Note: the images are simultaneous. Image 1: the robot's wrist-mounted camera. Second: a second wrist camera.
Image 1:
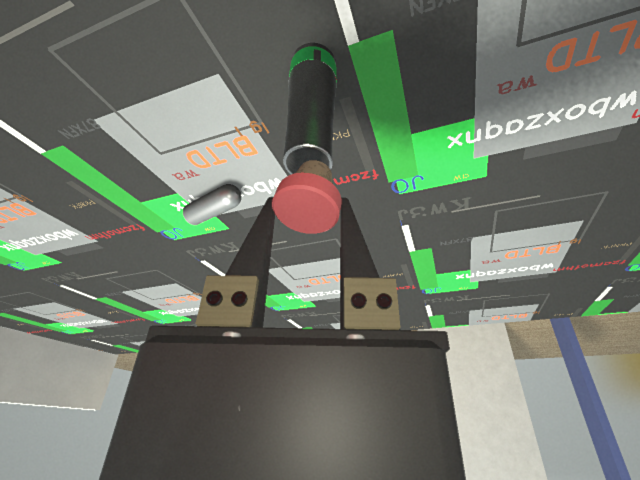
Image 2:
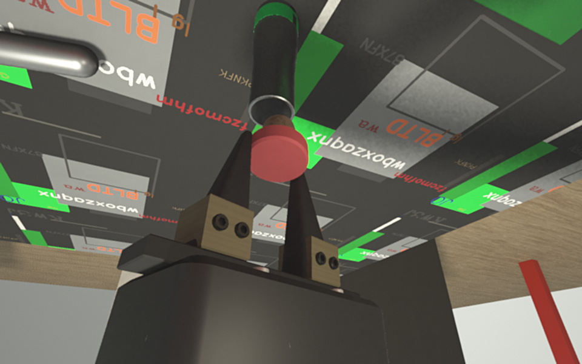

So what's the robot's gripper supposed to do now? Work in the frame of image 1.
Swing the held plug's tail end 9 deg right and 8 deg away from the camera, pivoting on its leading end. Shift the held plug 3.7 mm left and 2.0 mm away from the camera. Then guide it straight in.
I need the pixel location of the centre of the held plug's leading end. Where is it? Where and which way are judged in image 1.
[315, 174]
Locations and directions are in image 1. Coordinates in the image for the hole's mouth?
[307, 164]
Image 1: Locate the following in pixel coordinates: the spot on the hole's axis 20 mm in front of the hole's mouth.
[305, 198]
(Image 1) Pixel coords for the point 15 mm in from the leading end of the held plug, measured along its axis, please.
[309, 197]
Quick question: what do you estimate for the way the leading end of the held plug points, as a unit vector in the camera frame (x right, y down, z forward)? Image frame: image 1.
[0.15, -0.76, 0.63]
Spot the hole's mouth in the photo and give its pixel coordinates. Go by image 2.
[271, 113]
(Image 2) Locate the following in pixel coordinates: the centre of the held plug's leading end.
[278, 127]
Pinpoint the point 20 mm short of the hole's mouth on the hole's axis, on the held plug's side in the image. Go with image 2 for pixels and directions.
[269, 146]
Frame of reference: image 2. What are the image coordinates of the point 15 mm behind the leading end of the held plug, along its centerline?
[277, 148]
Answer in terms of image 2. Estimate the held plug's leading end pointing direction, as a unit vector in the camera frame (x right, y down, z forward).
[0.01, -0.73, 0.68]
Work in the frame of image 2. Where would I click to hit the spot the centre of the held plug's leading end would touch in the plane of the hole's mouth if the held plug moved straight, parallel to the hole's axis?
[279, 115]
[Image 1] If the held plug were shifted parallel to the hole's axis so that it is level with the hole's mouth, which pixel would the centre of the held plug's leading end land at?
[316, 161]
